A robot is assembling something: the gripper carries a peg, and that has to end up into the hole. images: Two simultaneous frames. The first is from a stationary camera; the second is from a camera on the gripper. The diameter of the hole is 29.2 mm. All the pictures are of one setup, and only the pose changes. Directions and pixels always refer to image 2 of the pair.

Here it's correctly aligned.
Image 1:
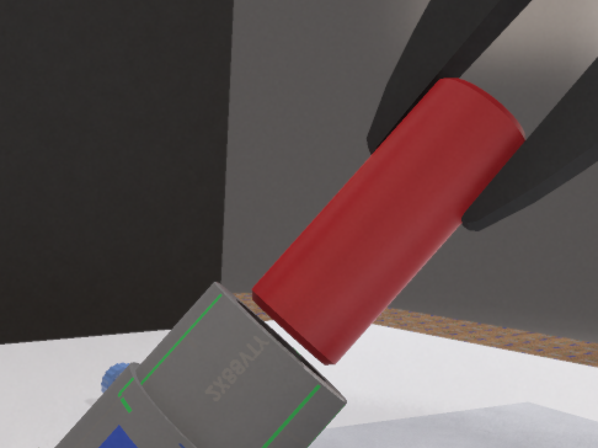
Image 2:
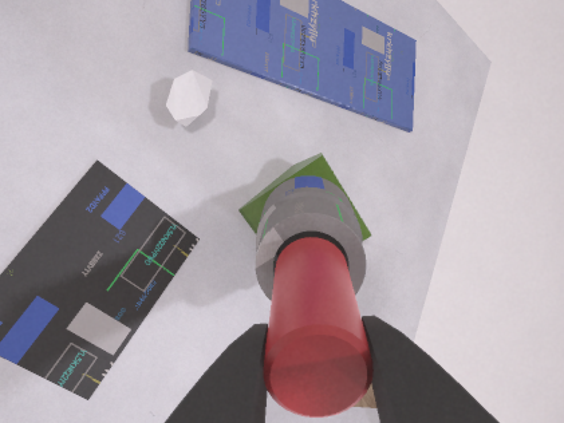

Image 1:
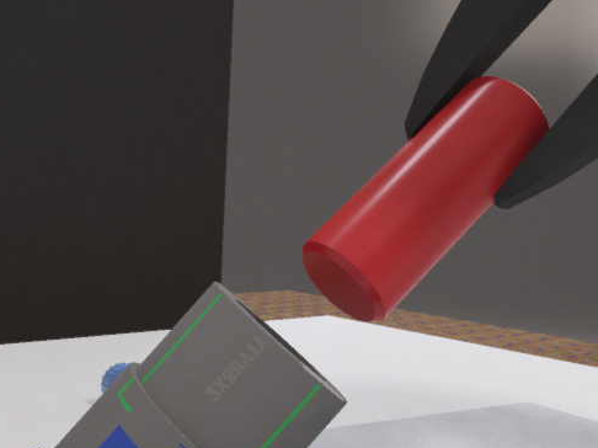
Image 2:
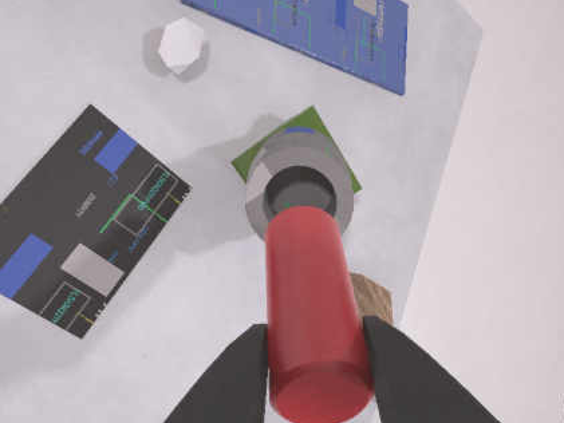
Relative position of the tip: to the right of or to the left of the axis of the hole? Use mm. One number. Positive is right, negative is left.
0.6
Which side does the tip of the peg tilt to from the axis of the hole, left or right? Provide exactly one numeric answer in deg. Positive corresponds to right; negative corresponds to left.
-3
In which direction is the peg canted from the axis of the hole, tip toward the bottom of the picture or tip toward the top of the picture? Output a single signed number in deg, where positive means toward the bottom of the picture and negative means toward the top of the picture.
-18
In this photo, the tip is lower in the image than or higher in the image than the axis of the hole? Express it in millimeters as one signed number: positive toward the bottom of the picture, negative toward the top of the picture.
7.2
